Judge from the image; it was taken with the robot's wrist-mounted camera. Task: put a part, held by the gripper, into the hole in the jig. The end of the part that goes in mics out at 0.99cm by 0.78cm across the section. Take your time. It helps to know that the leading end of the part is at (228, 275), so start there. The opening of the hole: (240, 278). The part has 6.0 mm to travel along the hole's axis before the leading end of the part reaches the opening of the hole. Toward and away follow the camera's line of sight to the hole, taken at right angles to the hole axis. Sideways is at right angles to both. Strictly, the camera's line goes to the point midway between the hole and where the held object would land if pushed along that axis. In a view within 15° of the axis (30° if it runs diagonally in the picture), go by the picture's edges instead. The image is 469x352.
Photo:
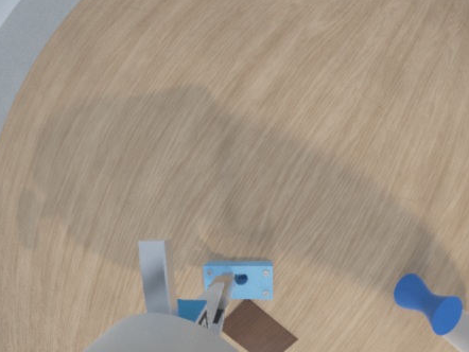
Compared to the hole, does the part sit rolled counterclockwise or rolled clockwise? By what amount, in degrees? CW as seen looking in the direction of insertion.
0°
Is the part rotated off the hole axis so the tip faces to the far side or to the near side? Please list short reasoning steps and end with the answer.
Tip at (228, 275)
10 mm back along its center line: (225, 279)
If it were straight, that would be at (226, 278)
The difference has a component of 1.4 px to the far side
At about 1.25 px/mm, that's 1.4 / 1.25 = 1.1 mm
Its back end leans asin(1.1 / 10) = 6° that way, so its tip points to the near side
So: Near side
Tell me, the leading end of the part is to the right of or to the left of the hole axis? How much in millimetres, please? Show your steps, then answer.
Tip at (228, 275), hole at (240, 278)
Gap along the axis ≈ 6.0 mm
Pushed straight in, it lands at (229, 273)
Its miss has a component of 12.5 px left
Scale that way ≈ 1.23 px/mm
Offset = 12.5 / 1.23 = 10.2 mm
So: Left, 10.2 mm
